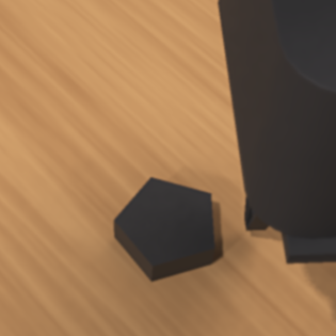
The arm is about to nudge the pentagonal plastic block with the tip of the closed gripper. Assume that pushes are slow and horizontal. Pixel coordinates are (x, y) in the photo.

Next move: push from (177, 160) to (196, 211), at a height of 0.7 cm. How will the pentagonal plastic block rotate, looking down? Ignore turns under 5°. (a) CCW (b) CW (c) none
b
